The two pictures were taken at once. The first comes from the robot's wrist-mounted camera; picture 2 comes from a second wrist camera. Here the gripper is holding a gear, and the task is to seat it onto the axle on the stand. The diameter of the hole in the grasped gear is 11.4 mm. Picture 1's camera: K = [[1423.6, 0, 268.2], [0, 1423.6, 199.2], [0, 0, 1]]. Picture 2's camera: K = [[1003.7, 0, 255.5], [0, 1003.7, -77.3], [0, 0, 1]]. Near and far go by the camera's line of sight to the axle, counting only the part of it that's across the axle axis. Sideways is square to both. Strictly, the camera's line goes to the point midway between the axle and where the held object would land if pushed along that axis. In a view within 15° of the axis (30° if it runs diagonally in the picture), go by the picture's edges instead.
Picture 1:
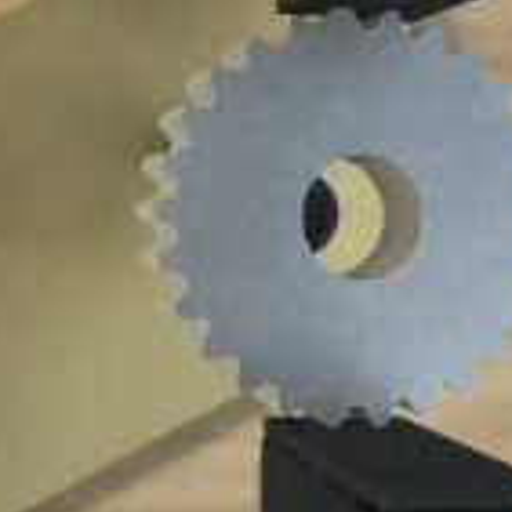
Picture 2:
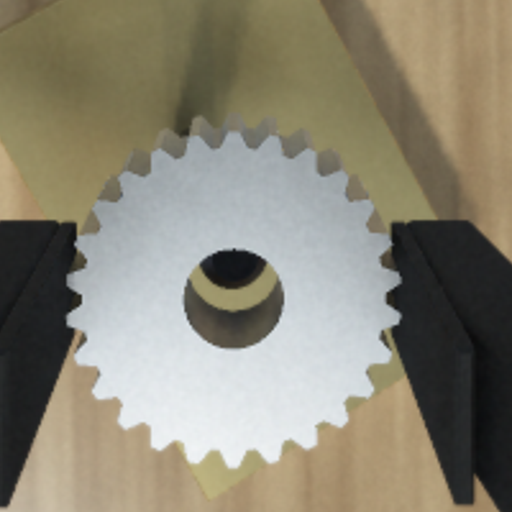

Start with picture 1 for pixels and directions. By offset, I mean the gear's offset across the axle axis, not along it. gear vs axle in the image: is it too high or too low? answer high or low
high

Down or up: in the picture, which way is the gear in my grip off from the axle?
up

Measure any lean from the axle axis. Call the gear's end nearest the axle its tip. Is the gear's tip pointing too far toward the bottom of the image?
Yes

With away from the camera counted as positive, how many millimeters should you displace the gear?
-0.7 mm

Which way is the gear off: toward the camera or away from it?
Away from the camera, 0.7 mm.
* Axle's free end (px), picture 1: (300, 217)
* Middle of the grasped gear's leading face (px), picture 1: (328, 216)
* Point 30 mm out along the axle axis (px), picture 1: (392, 268)
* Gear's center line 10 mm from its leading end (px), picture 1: (358, 217)
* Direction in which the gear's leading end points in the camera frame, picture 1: [-0.24, 0.00, 0.97]
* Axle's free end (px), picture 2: (235, 258)
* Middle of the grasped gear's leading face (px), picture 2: (233, 264)
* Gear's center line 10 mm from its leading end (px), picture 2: (233, 295)
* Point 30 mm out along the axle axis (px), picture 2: (273, 358)
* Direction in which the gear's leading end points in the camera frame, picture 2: [-0.02, 0.00, 1.00]
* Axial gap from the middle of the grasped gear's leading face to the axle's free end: 6.0 mm
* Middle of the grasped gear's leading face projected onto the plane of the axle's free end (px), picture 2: (228, 249)
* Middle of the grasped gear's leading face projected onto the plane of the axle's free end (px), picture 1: (312, 208)
